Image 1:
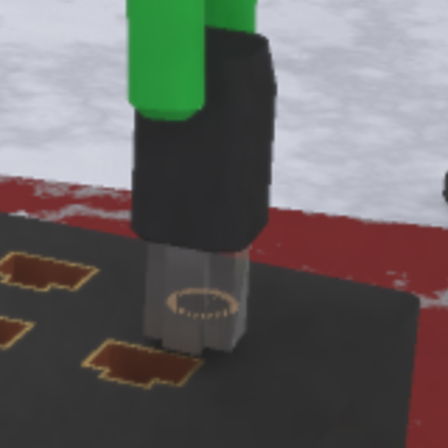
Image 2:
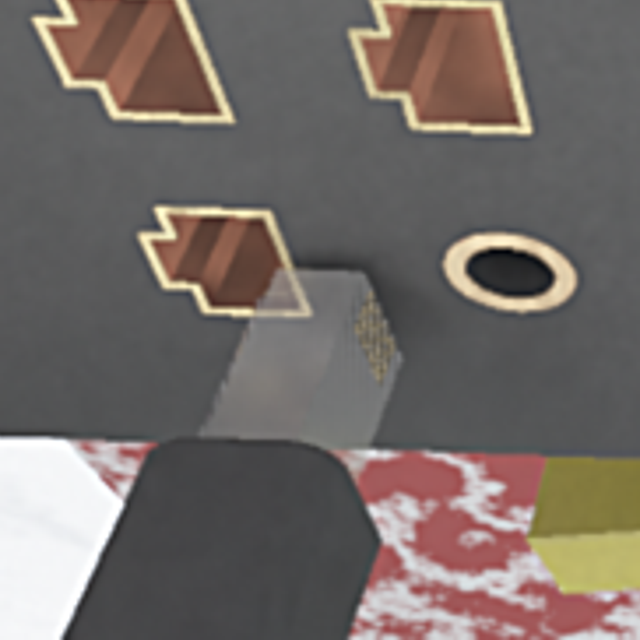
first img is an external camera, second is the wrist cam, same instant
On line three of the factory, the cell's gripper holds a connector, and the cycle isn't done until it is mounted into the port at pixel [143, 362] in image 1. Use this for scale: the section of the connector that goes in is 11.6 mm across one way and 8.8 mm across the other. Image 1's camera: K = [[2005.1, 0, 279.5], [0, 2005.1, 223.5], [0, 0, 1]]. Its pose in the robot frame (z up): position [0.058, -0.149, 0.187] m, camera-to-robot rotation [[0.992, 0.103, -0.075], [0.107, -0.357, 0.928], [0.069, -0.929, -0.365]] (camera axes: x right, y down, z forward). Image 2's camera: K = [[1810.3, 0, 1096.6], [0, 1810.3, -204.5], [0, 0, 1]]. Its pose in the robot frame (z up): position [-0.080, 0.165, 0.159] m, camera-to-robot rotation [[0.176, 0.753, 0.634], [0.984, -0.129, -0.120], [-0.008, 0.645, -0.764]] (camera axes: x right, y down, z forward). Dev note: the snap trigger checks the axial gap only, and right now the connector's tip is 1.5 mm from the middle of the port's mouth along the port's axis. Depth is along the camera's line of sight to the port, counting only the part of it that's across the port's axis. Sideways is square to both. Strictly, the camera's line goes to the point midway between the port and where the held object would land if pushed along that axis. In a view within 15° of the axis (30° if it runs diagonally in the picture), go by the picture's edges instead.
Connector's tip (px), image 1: (194, 335)
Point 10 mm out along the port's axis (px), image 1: (146, 290)
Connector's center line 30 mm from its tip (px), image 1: (205, 116)
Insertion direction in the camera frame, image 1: [-0.07, 0.93, 0.36]
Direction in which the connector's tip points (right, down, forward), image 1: [-0.06, 0.92, 0.38]
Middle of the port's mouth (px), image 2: (236, 263)
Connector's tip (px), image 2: (342, 312)
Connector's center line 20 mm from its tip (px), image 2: (242, 561)
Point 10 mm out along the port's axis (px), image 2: (185, 379)
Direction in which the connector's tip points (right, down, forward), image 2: [0.03, -0.64, 0.76]
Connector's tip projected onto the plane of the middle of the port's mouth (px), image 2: (349, 296)
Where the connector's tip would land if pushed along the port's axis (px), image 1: (193, 345)

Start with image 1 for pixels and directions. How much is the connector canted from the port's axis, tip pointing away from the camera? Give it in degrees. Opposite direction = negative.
1.1

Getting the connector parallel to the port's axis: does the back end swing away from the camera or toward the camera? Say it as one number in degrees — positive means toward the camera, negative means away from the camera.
-1.1

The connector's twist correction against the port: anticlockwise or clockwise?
The twist correction is clockwise.

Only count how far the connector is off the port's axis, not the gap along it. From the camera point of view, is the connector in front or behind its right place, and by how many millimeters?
Behind, 5.9 mm
